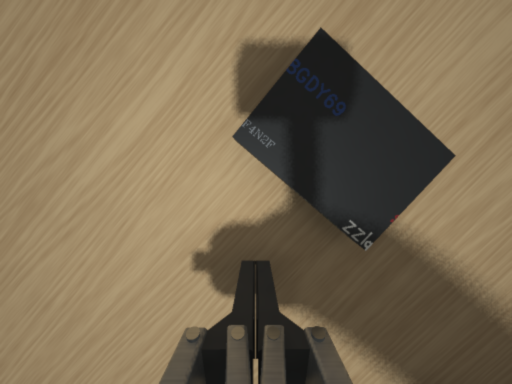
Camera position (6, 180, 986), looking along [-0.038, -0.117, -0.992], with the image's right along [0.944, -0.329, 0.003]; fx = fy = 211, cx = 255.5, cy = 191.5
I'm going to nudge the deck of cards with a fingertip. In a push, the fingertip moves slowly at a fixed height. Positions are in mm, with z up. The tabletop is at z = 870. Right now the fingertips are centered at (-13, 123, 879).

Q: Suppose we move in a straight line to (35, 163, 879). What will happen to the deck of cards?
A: It slides along with almost no turn.
